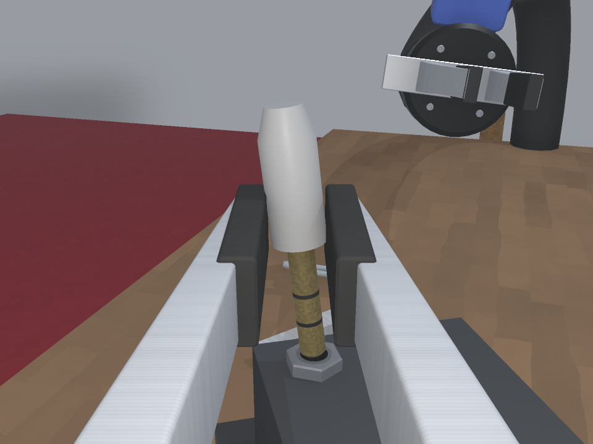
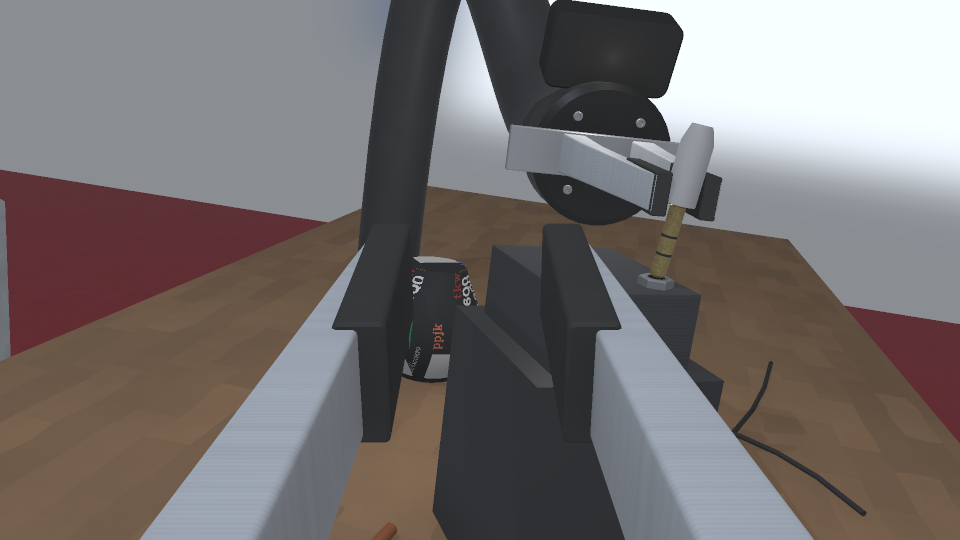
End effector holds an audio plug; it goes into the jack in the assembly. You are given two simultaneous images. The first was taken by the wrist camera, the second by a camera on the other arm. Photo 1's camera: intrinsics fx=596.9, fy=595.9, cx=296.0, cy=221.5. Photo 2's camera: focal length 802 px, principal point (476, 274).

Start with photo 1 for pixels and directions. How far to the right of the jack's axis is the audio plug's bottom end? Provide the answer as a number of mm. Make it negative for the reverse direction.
0
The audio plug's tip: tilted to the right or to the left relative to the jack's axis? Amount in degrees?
right, 6.6 degrees
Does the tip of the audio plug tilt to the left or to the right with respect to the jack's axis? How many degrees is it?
right, 6.6 degrees
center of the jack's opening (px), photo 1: (314, 353)
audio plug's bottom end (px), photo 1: (313, 352)
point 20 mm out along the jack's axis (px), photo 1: (314, 281)
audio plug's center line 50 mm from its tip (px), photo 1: (289, 156)
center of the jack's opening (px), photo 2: (656, 277)
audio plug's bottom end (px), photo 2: (657, 276)
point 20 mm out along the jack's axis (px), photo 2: (665, 228)
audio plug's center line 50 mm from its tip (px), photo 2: (694, 154)
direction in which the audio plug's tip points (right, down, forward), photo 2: [-0.23, 0.94, 0.25]
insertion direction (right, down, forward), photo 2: [-0.11, 0.96, 0.25]
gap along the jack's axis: 0 mm
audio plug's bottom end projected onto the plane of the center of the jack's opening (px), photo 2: (656, 277)
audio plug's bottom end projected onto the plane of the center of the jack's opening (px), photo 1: (313, 353)
